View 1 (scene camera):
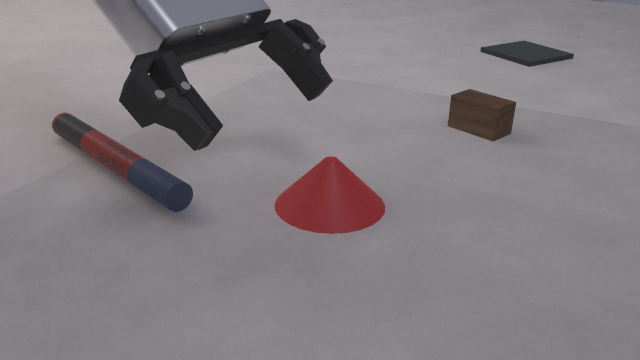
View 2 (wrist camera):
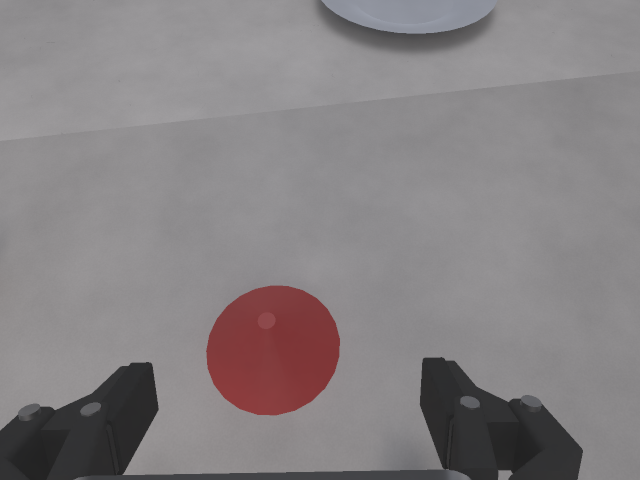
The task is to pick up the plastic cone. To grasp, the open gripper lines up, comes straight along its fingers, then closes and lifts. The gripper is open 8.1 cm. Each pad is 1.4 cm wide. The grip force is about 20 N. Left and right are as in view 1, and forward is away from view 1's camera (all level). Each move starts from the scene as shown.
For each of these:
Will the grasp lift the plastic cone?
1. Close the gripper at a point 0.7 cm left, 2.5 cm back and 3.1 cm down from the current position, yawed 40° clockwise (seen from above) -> No.
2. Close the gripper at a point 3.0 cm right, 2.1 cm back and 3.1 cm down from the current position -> No.
